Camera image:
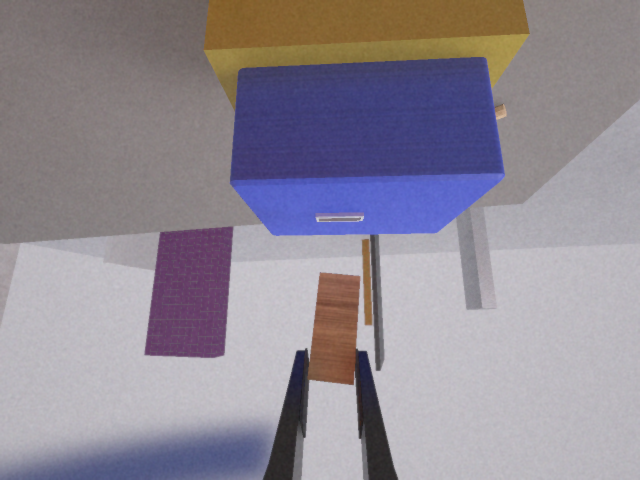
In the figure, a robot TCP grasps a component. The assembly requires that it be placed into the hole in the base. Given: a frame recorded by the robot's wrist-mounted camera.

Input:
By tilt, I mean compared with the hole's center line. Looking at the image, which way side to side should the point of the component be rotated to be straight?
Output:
Left
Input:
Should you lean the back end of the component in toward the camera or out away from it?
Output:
away
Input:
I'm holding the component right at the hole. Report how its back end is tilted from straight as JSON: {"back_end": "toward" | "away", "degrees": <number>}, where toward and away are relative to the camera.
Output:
{"back_end": "toward", "degrees": 9}
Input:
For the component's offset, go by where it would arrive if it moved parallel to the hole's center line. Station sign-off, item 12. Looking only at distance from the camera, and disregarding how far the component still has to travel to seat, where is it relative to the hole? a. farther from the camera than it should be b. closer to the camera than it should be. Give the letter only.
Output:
a
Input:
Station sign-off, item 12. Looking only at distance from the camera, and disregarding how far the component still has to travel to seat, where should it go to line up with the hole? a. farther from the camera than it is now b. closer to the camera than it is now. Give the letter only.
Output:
b
